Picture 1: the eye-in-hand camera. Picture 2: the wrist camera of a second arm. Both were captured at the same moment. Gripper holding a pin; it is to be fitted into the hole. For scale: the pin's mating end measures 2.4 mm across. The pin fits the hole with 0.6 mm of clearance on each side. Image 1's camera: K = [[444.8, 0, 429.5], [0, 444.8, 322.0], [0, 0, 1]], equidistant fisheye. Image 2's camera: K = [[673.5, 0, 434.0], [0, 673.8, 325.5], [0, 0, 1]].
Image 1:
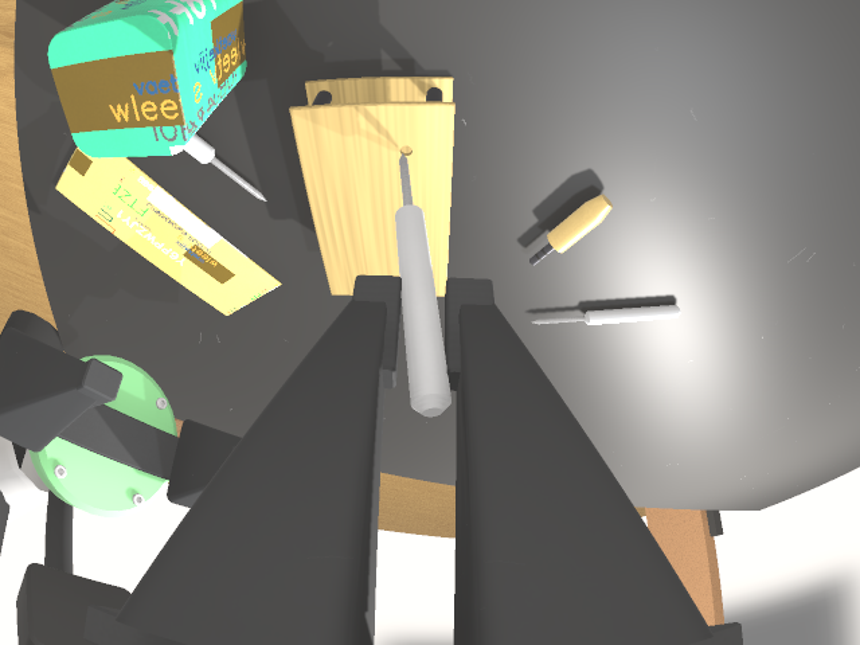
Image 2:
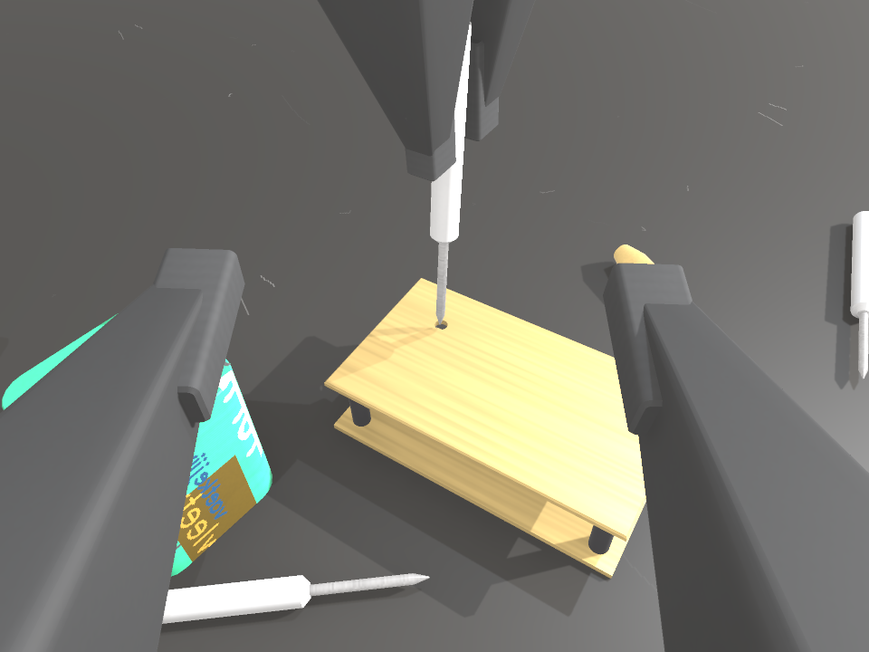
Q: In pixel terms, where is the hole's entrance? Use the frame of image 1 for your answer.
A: (406, 151)

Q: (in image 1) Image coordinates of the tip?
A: (402, 153)

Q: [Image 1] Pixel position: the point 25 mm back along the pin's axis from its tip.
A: (408, 206)

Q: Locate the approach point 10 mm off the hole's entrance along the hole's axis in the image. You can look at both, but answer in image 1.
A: (404, 170)

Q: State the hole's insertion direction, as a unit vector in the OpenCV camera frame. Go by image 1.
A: [0.02, -0.80, 0.59]

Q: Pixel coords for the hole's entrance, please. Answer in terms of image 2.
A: (441, 324)

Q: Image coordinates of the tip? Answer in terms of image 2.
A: (439, 324)

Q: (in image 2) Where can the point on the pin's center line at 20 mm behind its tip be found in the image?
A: (442, 263)

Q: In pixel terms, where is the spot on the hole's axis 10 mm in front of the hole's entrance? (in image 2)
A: (440, 298)

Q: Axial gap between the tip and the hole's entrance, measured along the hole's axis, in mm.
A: 1 mm

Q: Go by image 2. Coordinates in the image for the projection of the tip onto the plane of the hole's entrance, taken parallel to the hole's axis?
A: (440, 327)

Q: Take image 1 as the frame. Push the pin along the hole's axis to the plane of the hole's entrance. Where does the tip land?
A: (402, 151)

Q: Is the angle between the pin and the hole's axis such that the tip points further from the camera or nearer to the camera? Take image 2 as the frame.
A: nearer

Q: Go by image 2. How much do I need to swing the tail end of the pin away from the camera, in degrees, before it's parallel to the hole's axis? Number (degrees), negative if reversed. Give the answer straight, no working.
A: -6
